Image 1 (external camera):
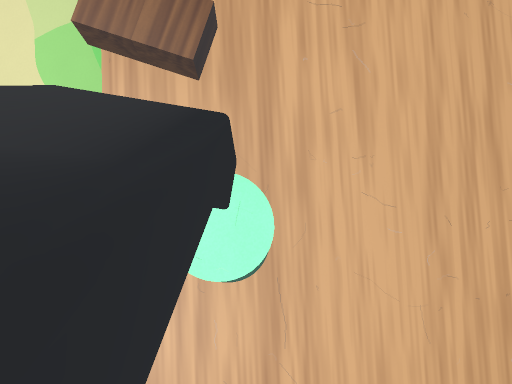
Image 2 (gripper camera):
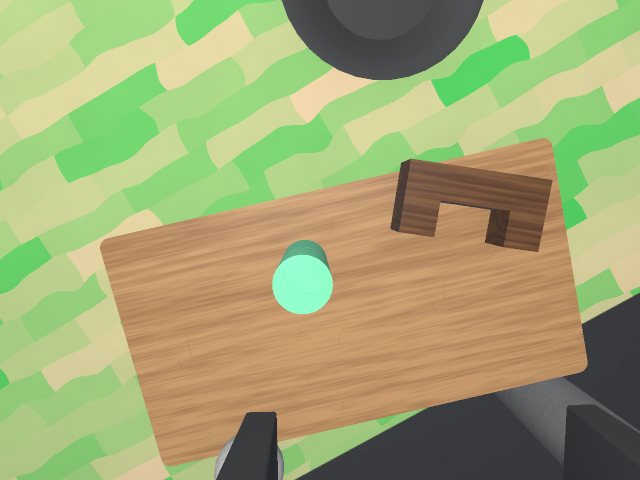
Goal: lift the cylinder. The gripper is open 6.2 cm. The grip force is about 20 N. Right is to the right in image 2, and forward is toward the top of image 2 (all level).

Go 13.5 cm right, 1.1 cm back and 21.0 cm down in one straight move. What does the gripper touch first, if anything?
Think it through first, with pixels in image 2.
Path of the gripper's tip: (422, 446) to (520, 284)
Height above the table: 24.3 cm to 3.3 cm
Nothing is in the way.
Answer: Nothing
